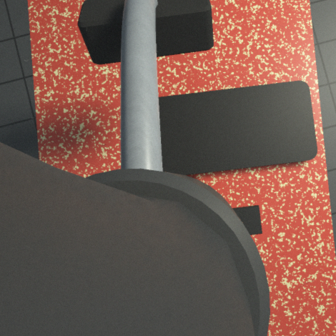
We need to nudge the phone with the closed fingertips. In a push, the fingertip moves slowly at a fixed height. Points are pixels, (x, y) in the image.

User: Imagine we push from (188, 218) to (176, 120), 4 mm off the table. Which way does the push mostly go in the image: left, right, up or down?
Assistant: up

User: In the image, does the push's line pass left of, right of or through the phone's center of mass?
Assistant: Left of it

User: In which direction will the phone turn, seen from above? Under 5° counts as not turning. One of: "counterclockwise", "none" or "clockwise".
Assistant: clockwise
